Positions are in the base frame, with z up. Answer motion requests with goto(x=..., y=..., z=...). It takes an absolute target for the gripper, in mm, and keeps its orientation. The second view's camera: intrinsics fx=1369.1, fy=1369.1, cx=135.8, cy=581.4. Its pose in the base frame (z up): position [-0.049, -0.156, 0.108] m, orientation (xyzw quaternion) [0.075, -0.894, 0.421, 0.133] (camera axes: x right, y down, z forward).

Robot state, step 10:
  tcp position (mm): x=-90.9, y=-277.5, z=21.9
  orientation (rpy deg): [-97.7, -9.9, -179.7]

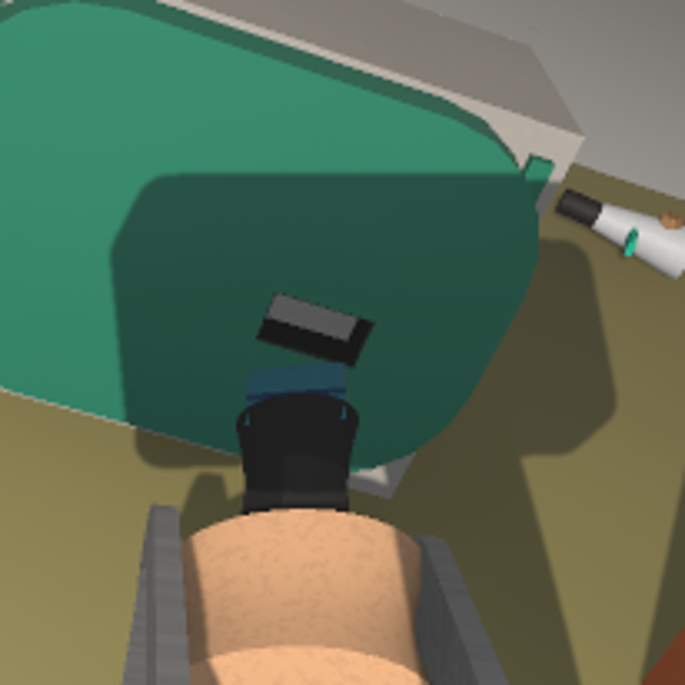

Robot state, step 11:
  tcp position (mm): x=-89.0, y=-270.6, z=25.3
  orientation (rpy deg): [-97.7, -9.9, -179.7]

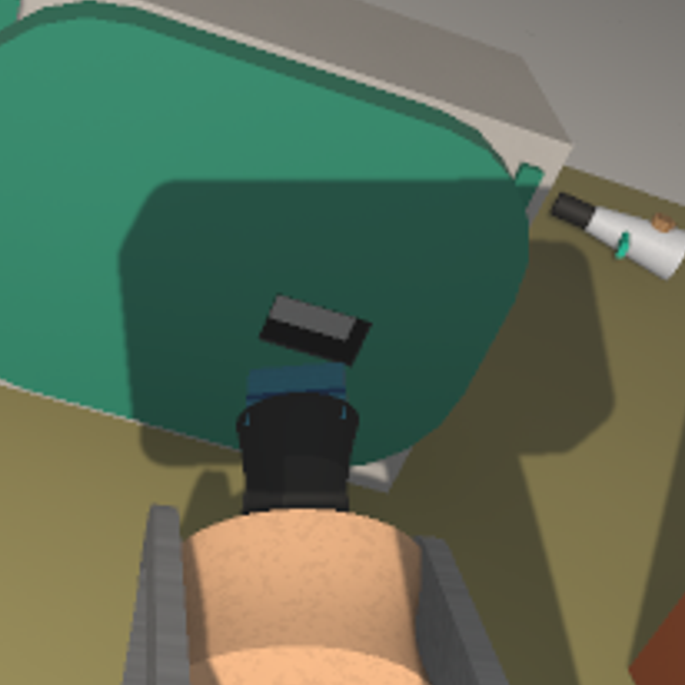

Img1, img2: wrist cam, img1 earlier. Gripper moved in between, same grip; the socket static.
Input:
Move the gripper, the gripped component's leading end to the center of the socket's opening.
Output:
goto(x=-93.5, y=-289.0, z=23.5)

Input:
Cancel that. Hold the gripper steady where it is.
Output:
goto(x=-89.0, y=-270.6, z=25.3)

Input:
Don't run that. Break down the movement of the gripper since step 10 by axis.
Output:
x=1.9, y=6.9, z=3.4
